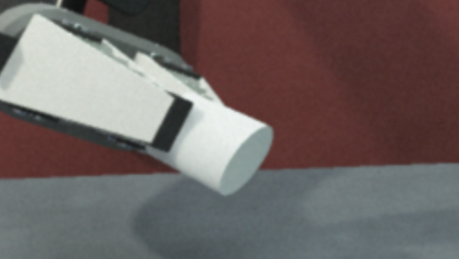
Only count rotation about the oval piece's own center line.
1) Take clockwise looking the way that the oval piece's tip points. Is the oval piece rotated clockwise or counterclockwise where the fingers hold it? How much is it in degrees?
Counterclockwise, 10.1°

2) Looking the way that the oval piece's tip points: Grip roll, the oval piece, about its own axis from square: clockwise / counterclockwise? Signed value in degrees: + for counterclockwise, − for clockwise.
10.1

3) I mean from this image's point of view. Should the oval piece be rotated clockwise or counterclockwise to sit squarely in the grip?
Counterclockwise

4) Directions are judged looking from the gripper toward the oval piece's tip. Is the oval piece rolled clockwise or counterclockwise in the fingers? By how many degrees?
Counterclockwise, 10.1°
